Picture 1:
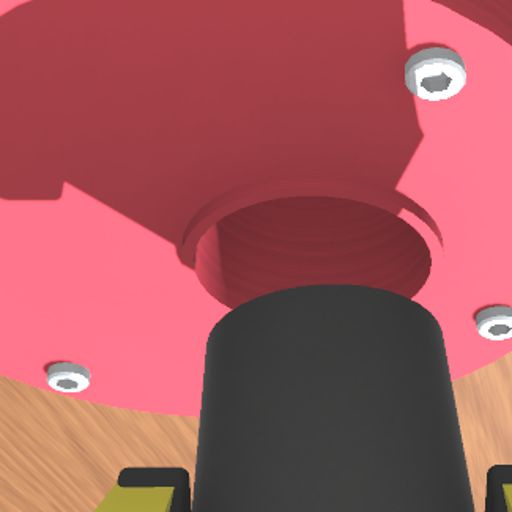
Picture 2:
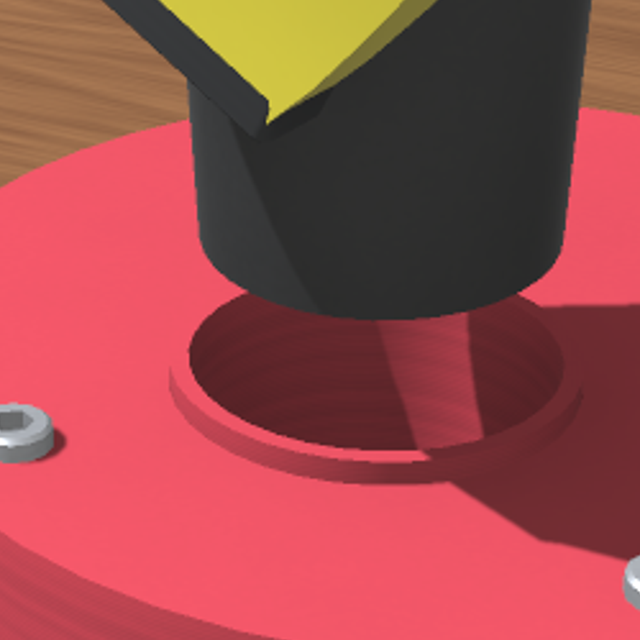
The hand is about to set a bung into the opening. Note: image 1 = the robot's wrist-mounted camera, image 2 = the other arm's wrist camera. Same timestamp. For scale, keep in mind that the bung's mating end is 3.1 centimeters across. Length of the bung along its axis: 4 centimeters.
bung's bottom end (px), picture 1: (325, 348)
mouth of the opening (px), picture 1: (312, 267)
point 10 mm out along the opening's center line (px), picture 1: (312, 334)
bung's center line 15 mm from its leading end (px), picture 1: (330, 464)
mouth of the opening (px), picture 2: (376, 355)
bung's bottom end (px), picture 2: (381, 229)
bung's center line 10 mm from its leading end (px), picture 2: (383, 115)
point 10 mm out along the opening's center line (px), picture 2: (380, 247)
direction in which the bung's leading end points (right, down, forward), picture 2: [0.00, 0.81, 0.58]
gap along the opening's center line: 12.5 mm
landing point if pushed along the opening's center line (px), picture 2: (375, 367)
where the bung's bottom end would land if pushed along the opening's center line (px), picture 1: (325, 262)
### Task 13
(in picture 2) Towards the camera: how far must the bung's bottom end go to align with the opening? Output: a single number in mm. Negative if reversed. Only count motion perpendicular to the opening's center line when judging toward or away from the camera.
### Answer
-2.0
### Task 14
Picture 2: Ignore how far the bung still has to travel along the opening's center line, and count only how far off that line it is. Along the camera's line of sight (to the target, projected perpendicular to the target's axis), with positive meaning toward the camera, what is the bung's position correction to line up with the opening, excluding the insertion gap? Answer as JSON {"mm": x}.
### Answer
{"mm": -2.0}
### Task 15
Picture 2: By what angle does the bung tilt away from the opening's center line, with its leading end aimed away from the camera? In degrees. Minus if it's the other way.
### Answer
2
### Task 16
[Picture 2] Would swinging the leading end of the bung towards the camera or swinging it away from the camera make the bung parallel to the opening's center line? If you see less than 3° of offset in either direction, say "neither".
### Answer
neither
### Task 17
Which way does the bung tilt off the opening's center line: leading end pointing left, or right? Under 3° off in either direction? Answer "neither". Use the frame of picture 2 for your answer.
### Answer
neither
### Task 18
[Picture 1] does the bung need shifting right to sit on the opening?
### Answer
no
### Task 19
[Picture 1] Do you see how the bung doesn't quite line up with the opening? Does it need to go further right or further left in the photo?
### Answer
It needs to go further left.
